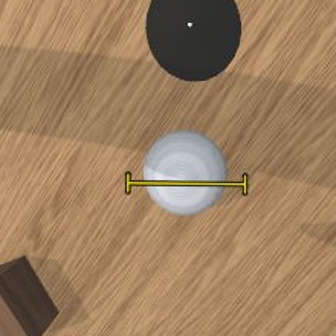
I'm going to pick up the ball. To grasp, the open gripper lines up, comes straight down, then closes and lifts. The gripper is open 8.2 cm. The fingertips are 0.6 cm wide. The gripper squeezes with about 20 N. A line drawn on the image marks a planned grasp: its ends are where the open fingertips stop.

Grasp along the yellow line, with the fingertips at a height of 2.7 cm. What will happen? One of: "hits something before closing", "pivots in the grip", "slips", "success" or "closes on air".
success
